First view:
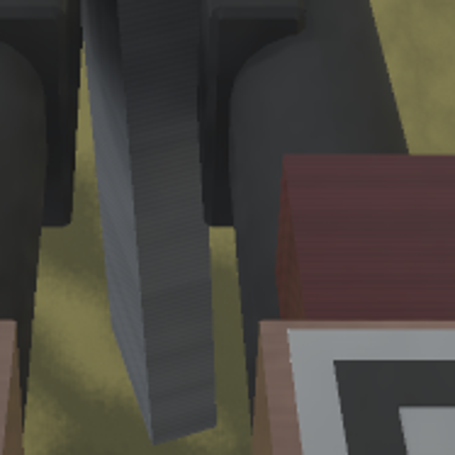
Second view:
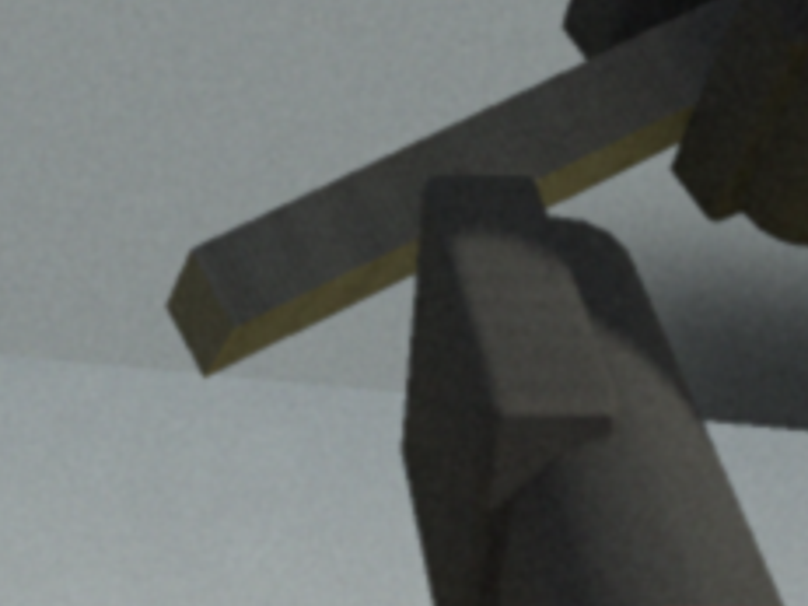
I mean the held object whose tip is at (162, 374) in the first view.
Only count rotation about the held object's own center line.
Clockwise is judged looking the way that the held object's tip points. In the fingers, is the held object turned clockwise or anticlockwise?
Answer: anticlockwise

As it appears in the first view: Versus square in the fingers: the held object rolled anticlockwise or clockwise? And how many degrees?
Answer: 16° anticlockwise
